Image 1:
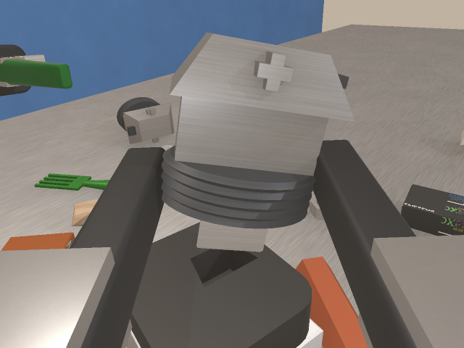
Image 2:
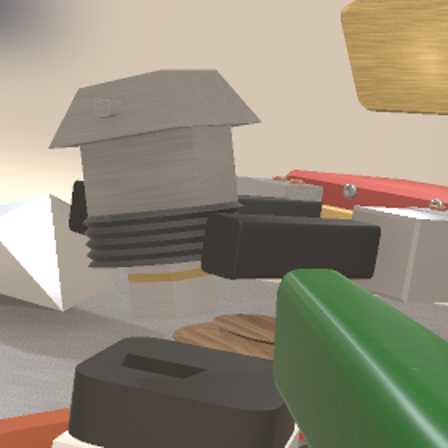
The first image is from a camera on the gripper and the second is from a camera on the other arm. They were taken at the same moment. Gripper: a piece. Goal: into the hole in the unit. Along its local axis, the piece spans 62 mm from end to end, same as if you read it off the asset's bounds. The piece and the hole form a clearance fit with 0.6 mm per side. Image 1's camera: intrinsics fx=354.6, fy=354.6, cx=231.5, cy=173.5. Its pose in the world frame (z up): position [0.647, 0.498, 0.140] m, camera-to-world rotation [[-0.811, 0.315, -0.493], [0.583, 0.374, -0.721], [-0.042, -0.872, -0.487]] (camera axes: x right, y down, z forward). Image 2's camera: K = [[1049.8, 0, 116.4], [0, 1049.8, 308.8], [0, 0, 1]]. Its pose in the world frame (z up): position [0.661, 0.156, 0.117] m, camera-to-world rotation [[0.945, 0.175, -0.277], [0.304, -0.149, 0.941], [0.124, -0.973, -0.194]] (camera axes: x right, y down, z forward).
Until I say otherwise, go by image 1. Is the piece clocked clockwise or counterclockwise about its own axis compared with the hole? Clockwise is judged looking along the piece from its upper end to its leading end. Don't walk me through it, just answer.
clockwise
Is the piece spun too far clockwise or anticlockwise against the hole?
clockwise
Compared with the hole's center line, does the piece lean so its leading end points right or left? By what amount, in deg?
left, 13°
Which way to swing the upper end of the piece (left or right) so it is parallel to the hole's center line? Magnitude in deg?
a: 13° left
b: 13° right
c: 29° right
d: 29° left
a
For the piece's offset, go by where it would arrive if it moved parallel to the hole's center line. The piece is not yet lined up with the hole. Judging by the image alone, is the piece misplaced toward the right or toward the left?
Toward the right
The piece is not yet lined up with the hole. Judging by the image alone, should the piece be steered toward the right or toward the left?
Toward the left
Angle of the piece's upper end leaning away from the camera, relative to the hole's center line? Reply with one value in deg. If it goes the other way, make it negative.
7
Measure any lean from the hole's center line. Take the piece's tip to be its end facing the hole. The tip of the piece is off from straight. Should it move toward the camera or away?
away
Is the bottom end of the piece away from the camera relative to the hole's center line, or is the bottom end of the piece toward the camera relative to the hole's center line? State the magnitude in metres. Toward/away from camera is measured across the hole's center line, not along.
toward, 0.0045 m
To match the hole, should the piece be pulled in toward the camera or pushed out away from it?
Pushed out
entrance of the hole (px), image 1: [220, 260]
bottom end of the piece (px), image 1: [227, 238]
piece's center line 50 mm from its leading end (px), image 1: [256, 86]
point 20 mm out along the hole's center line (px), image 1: [217, 214]
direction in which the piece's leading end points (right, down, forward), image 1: [-0.17, 0.92, 0.36]
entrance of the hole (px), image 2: [159, 366]
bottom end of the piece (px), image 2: [171, 315]
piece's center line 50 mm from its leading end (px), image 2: [151, 124]
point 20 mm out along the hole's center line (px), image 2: [170, 292]
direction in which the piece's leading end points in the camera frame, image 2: [0.11, 0.99, 0.11]
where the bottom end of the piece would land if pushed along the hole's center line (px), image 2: [165, 362]
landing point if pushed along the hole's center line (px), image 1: [228, 268]
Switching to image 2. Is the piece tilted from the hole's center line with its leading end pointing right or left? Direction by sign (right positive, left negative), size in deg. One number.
14
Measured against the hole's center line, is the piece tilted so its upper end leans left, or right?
left
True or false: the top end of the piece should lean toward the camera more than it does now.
True
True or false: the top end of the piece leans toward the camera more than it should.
False
